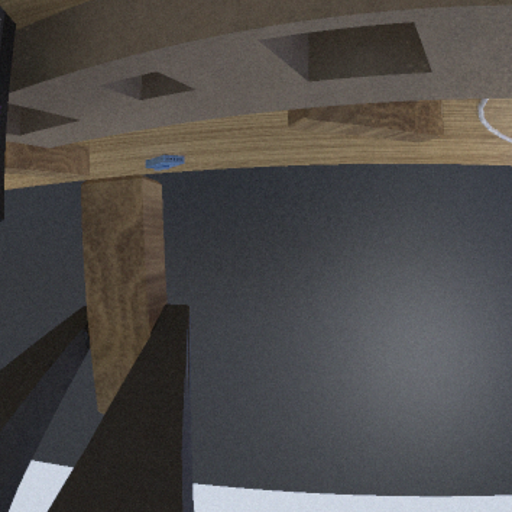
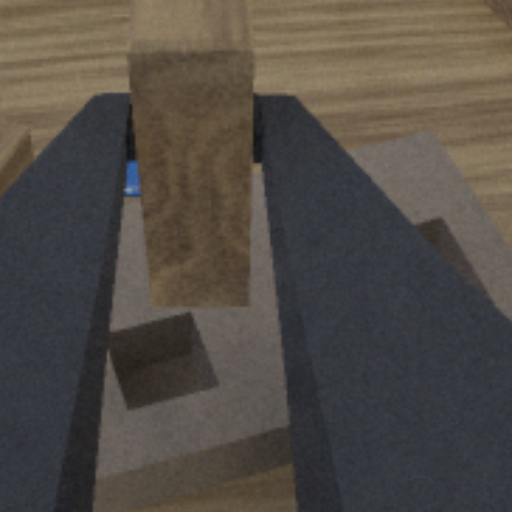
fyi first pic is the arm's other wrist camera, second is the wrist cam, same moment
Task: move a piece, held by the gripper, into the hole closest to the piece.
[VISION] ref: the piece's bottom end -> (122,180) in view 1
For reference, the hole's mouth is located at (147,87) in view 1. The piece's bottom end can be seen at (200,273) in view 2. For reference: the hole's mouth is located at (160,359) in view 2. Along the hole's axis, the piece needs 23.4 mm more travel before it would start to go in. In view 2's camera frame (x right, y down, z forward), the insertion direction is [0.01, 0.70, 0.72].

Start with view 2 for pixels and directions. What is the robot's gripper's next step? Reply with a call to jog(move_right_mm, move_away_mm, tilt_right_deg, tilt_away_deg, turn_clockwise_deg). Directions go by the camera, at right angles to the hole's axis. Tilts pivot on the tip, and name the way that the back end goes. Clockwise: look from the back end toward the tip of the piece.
jog(-7.6, -3.3, 2, 0, -18)
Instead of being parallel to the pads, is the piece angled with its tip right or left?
right
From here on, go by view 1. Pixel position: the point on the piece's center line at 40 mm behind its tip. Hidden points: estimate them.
(130,334)
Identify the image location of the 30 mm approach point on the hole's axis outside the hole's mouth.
(145,203)
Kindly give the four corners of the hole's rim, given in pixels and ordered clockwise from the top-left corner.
(98,85), (156,71), (196,89), (140,100)
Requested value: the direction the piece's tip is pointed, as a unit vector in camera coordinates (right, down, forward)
[-0.04, -0.99, -0.12]
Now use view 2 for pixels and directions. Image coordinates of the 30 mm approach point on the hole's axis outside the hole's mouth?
(156,266)
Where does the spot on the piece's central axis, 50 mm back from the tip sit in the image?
(192,59)
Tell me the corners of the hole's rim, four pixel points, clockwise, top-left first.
(102,334), (190,311), (220,385), (127,410)
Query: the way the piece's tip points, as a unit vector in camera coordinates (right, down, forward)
[0.04, 0.70, 0.72]
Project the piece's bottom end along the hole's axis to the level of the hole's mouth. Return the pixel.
(199,344)
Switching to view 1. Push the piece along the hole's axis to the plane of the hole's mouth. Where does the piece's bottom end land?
(125,93)
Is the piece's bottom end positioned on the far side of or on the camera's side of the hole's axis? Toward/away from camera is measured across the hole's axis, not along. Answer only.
far side
